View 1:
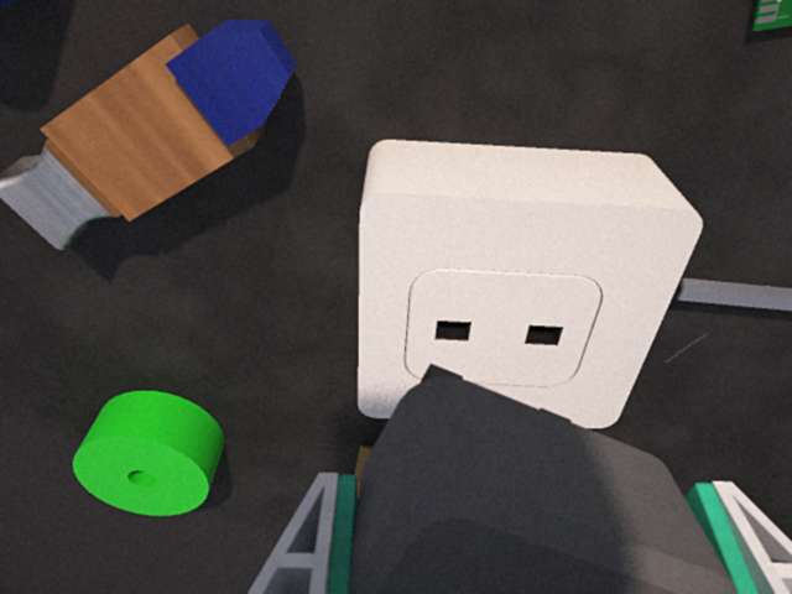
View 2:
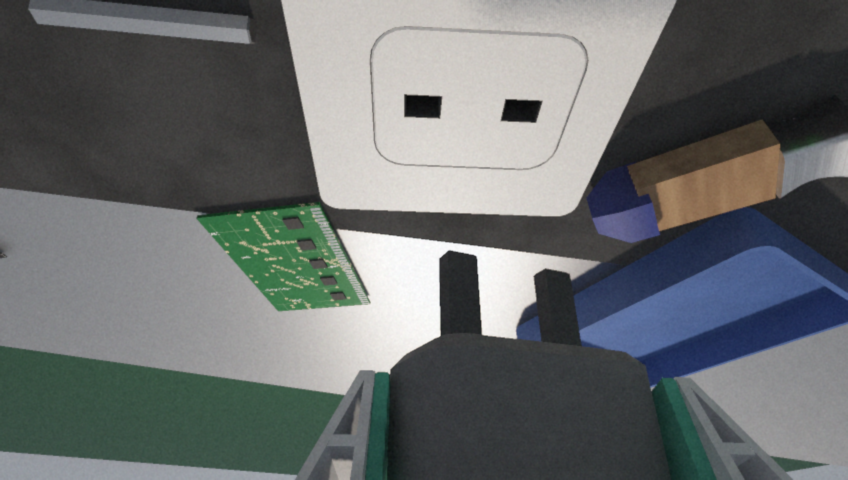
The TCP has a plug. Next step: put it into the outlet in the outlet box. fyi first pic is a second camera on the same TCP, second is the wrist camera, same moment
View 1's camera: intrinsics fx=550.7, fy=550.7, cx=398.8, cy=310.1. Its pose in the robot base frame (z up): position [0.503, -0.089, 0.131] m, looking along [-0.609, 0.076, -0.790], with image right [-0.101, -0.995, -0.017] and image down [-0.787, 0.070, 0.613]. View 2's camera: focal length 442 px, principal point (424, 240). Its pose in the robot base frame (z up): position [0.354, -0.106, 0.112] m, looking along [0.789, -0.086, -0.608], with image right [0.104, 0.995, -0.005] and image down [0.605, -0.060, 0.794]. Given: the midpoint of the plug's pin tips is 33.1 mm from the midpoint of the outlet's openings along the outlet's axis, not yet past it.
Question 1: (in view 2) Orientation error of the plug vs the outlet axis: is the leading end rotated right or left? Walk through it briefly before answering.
Leading end at (506, 264)
30 mm back along its center line: (522, 427)
If it were straight, that would be at (527, 421)
The difference has a component of 5.1 px left
At about 6.24 px/mm, that's 5.1 / 6.24 = 0.8 mm
Its back end leans asin(0.8 / 30) = 2° that way, so its leading end points right
So: Right

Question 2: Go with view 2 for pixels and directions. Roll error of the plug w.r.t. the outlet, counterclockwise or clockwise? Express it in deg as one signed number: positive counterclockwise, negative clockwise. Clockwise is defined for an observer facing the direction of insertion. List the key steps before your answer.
Across its leading end, its midline runs from (442, 252) to (563, 274)
Matched to the outlet, that would run from (435, 263) to (576, 265)
So it's rolled about 21° clockwise
So: -21

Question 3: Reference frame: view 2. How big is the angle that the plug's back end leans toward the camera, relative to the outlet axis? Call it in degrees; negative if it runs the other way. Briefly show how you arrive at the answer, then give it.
If it were straight, the plug would be seen about 56° from end-on
It's seen about 67° from end-on
Its back end leans 67 - 56 = 11° away from the camera, so its leading end points toward the camera
So: -11

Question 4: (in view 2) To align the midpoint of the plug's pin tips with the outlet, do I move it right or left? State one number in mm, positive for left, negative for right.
3.3

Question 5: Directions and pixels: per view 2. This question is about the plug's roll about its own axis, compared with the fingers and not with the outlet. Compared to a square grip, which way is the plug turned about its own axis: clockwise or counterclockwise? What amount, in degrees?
Clockwise, 23 degrees

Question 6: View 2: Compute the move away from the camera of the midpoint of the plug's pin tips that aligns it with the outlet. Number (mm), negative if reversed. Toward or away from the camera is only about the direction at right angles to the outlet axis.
-13.4

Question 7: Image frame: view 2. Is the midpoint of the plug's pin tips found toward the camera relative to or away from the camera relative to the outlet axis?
Away

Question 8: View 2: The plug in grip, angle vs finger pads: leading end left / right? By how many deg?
Left, 1 degree
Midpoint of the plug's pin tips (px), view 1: (496, 398)
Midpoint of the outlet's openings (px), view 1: (498, 333)
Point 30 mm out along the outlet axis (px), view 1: (517, 430)
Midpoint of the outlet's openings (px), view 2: (472, 108)
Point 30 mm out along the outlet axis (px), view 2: (482, 210)
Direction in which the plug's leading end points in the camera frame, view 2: [0.00, -0.89, 0.45]
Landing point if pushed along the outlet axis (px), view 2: (491, 152)
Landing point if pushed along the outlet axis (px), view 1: (478, 290)

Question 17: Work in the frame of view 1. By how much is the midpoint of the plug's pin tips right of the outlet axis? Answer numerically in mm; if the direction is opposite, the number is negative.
-2.8

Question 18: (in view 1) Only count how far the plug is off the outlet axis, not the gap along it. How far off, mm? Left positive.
2.8 mm
